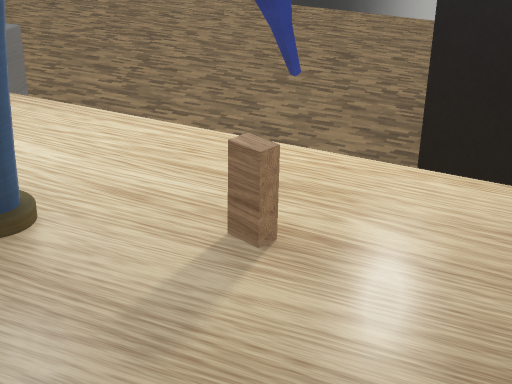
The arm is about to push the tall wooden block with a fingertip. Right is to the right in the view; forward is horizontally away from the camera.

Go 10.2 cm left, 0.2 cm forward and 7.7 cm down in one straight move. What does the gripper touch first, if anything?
Nothing
